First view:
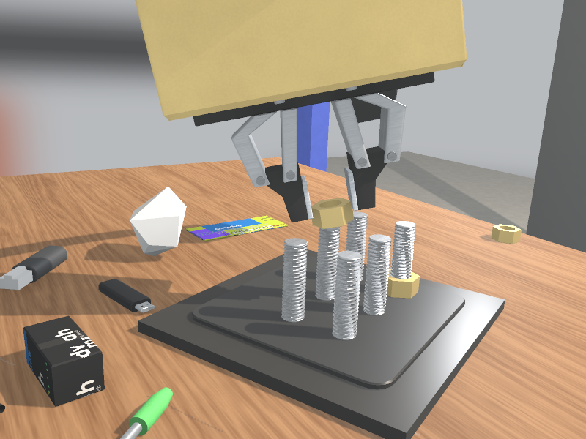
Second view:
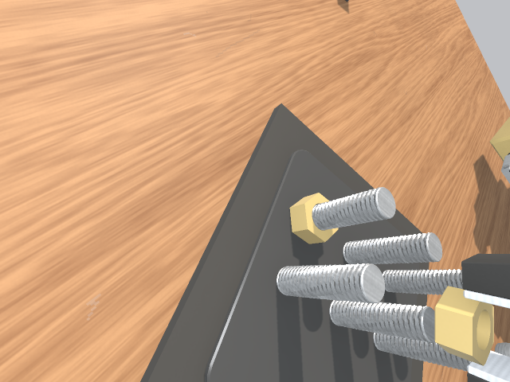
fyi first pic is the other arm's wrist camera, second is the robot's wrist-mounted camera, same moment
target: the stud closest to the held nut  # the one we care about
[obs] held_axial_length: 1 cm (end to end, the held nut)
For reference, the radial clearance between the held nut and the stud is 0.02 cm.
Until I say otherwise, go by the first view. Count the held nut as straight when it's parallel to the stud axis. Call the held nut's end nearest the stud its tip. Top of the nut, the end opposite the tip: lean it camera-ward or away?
Away
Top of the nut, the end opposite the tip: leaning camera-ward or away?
Camera-ward
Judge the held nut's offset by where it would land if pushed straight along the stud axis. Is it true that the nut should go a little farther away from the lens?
Yes
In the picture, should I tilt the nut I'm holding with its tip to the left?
Yes
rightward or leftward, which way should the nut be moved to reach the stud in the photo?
leftward
